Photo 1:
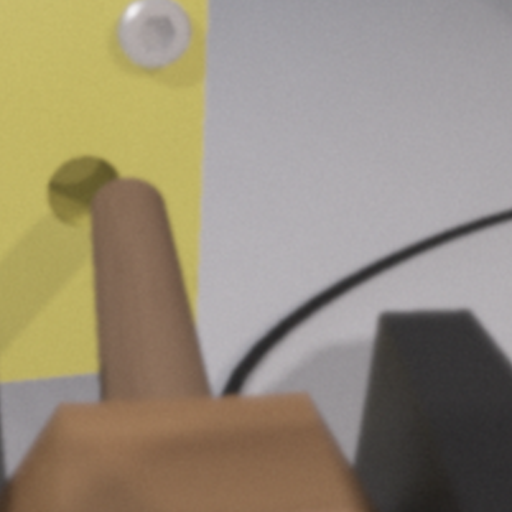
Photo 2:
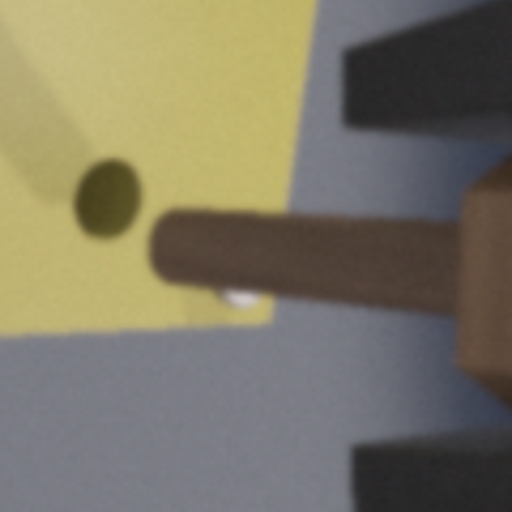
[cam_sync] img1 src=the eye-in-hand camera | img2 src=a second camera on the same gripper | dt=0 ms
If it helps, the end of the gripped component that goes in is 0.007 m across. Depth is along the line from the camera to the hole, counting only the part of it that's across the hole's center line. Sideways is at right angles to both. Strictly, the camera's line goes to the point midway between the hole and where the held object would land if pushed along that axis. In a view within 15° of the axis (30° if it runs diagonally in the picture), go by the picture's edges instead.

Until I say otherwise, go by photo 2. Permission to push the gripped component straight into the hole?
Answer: Not yet. Swing the gripped component's back end 8 deg toward the bottom of the picture and 2 deg further from the camera, pivoting on its tip. Move the gripped component 2.0 mm toward the top of the picture and 2.1 mm nearer to the camera. Then guide it straight in.
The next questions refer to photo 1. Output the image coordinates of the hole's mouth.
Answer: [85, 192]
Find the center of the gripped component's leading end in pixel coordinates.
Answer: [128, 213]
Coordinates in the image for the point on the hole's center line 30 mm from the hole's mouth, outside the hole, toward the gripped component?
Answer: [156, 354]
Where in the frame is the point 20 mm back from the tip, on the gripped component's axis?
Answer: [145, 329]
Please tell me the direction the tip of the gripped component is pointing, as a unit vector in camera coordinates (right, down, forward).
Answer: [-0.08, -0.34, 0.94]
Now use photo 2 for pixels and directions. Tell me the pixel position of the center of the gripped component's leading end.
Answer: [178, 246]
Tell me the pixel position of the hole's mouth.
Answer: [108, 200]
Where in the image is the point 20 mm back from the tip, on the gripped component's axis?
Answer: [335, 259]
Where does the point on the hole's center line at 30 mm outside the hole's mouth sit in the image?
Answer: [330, 268]
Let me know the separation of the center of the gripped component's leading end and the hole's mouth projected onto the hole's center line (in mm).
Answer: 9.1
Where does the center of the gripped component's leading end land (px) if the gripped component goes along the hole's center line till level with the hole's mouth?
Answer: [119, 226]
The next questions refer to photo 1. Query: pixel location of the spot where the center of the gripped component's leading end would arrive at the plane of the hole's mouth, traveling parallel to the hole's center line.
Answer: [109, 176]
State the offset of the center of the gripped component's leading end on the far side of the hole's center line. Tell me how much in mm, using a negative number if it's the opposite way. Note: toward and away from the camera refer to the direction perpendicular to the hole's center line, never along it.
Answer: -0.5
